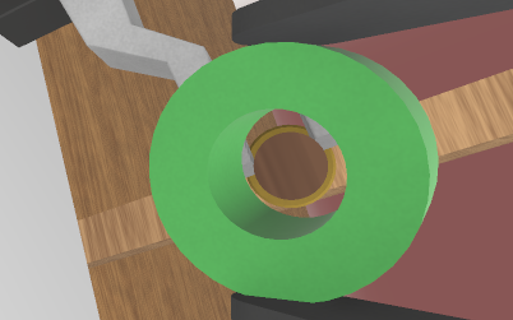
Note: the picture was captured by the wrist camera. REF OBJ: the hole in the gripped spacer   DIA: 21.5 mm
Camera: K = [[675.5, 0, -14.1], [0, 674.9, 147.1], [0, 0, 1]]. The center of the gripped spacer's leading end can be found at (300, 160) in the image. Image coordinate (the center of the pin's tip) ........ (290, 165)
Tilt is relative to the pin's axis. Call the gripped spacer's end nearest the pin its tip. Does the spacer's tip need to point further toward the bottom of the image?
Yes

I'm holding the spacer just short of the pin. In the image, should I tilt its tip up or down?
Down

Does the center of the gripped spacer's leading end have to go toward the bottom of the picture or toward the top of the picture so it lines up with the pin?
Down

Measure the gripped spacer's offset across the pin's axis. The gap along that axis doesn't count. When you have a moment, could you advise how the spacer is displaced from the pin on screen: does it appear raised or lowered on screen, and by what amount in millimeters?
Raised, 1 mm

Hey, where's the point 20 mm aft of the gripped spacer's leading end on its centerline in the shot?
(273, 174)

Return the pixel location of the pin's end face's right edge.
(328, 165)

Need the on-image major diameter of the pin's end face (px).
75 px

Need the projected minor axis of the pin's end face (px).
68 px

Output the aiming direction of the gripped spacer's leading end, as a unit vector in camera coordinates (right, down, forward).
[0.60, -0.10, 0.80]

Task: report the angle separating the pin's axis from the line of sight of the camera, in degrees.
0 deg

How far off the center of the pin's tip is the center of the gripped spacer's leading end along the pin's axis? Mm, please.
Unclear from nearly end-on: probably 0 to 8 mm. A look from the side would settle it.

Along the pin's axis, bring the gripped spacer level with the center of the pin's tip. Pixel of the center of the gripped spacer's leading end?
(300, 160)
